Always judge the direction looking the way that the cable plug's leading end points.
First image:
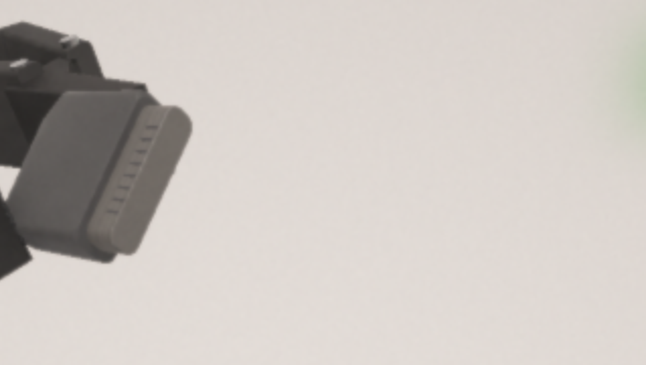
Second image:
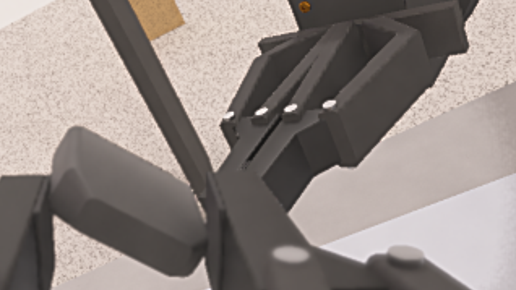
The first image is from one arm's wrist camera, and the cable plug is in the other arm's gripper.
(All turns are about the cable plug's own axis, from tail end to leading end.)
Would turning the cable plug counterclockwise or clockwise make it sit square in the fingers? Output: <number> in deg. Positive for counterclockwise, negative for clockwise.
31
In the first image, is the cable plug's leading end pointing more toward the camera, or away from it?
Toward
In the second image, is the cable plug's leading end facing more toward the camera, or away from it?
Away
